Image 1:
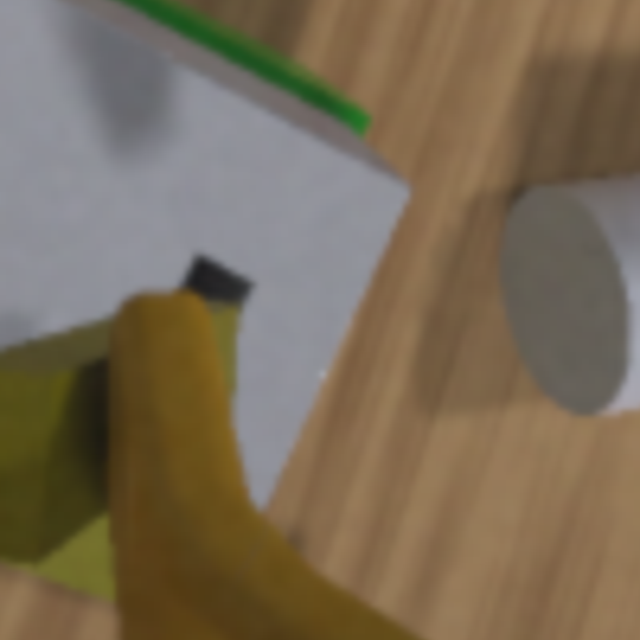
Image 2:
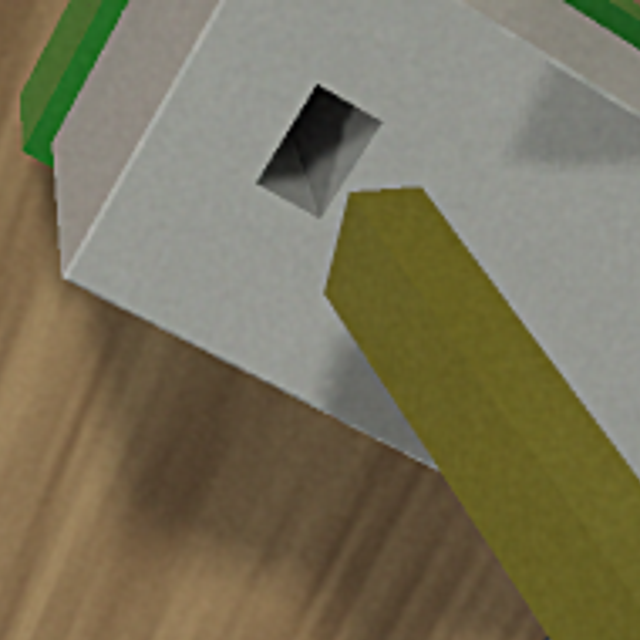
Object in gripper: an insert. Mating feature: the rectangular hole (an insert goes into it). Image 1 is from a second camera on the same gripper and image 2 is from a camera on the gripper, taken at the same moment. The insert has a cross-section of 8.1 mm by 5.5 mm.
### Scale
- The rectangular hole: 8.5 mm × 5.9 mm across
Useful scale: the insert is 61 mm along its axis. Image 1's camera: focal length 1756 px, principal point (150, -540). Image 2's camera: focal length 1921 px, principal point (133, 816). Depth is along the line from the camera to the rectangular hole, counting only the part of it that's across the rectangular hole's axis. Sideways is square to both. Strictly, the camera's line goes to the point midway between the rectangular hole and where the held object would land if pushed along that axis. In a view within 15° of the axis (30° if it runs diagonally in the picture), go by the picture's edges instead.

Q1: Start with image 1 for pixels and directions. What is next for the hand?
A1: Tilt the insert's back end 10.6 degrees to the right and 17.8 degrees further from the camera, pivoting on its tip. Turn it 24.0 degrees clockwise, as seen from its back end. Move the insert 1.4 mm to the right and 1.5 mm further from the camera. Then guide it straight in.
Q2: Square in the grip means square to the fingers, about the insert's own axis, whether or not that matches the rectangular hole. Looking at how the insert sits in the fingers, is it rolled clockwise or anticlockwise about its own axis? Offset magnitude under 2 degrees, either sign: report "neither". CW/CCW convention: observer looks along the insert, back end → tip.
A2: Clockwise
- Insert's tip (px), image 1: (203, 356)
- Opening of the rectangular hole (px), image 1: (204, 313)
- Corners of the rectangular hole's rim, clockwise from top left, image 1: (197, 251), (255, 283), (211, 375), (152, 343)
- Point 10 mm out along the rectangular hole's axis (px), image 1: (219, 348)
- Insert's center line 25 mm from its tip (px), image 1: (140, 387)
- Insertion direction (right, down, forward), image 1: [-0.09, 0.18, 0.98]
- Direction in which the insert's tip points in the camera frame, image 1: [0.20, 0.38, 0.91]
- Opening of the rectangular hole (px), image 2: (318, 152)
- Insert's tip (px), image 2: (371, 240)
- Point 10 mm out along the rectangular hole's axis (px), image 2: (337, 204)
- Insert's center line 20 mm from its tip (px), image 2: (498, 422)
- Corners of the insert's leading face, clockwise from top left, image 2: (349, 191), (421, 186), (392, 286), (323, 293)
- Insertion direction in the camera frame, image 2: [-0.06, -0.63, 0.77]
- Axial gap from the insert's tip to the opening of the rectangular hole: 14.4 mm
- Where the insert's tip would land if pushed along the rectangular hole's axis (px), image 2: (342, 163)
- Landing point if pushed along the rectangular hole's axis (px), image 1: (183, 304)
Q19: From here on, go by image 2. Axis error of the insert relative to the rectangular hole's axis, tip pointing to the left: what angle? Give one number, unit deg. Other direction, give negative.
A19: +9.8
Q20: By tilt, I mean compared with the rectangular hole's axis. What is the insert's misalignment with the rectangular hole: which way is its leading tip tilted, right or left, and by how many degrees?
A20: Left, 9.8 degrees
